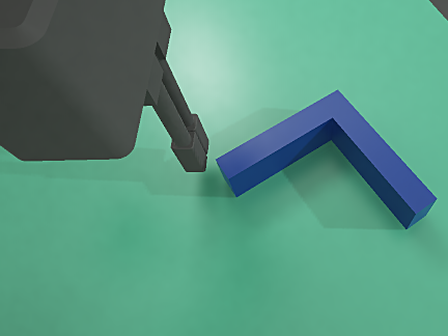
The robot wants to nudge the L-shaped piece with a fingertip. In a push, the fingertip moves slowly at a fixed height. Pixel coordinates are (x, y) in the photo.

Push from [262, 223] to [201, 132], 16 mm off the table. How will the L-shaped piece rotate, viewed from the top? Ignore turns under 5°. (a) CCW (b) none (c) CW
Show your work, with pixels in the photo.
In the photo, it goes mostly up.
The center of mass is at [329, 153].
The push's line passes left of the center of mass.
Pushing up, left of the center of mass, turns it clockwise.
Answer: c
